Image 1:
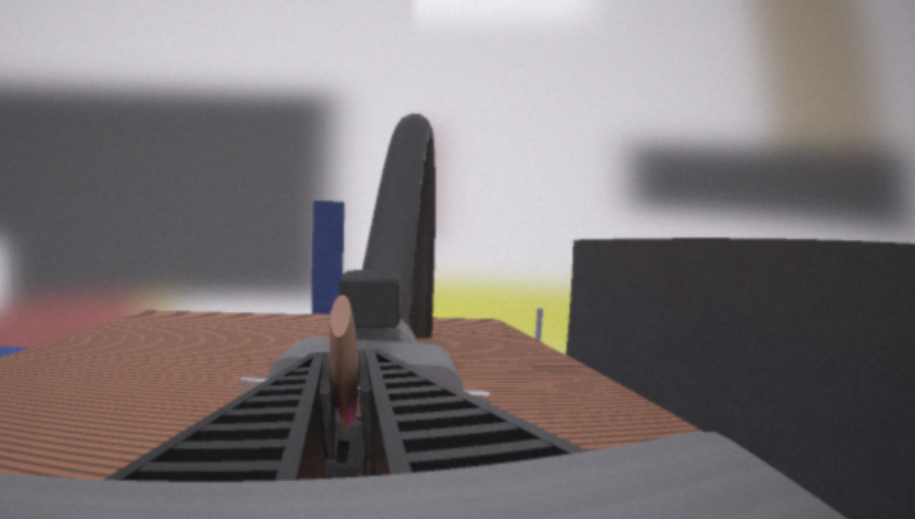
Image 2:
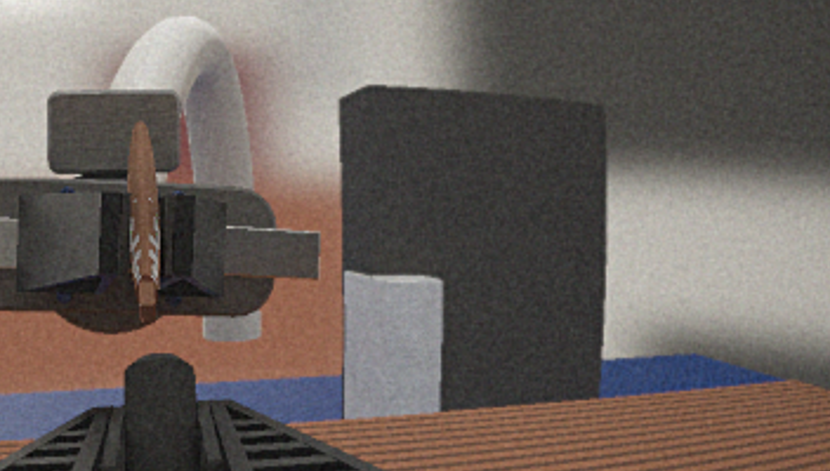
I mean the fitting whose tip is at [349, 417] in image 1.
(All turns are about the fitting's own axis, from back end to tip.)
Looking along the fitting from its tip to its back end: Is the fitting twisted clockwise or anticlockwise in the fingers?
anticlockwise
